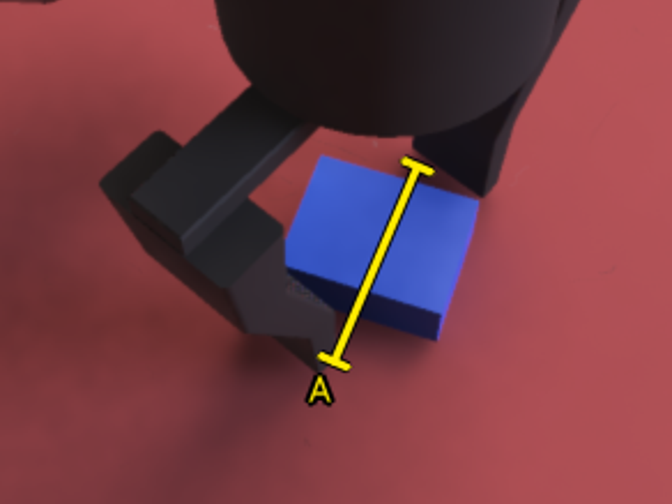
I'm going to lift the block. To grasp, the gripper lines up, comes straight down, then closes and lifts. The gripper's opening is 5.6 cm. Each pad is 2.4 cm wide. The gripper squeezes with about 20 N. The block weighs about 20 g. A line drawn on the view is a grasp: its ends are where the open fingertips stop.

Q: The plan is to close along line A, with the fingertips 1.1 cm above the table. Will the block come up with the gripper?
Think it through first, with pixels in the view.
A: Open fingertips: [334, 361] and [417, 166]
Way in: clear.
The fingers overlap it by 0.6 cm from their tips.
Width at the pads: 3.1 cm
Once gripped, the pads press on it head-on.
Weight: about 20 g
Center of mass: [378, 247], 0.1 cm horizontally from the middle of where it's gripped
The pads can hold that.
Answer: Yes
